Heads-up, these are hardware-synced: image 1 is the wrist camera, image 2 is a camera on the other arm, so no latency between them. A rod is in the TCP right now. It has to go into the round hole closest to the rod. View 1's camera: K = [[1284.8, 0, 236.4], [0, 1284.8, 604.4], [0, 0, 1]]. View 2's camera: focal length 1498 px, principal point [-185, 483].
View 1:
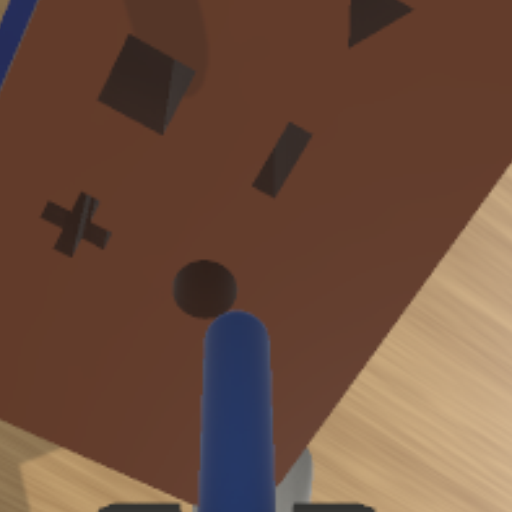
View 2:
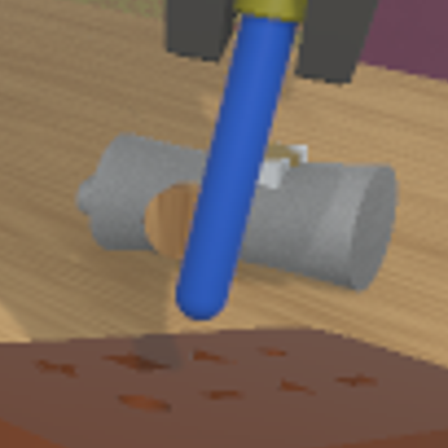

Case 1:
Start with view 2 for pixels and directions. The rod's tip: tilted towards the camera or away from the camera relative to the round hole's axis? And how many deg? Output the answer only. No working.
1 deg away
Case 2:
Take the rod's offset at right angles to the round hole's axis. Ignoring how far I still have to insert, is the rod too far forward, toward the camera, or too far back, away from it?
It's too far back.
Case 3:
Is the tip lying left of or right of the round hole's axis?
right
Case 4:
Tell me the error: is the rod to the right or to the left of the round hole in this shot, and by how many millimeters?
To the right, 4.2 millimeters
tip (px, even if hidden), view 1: [236, 327]
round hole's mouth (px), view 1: [204, 290]
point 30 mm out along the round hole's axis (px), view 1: [194, 436]
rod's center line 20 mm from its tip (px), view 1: [236, 434]
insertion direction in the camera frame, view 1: [0.02, -0.67, 0.74]
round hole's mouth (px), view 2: [144, 402]
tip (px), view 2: [195, 319]
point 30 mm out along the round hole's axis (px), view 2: [192, 187]
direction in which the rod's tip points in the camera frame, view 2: [-0.15, 0.93, 0.35]
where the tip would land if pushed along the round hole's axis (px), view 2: [175, 406]
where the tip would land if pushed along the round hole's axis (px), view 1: [238, 272]
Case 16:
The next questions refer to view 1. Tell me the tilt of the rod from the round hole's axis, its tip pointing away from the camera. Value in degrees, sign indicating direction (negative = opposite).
-1
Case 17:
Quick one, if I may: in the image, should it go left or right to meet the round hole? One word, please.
left
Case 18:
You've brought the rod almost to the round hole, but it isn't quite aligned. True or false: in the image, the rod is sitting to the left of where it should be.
False
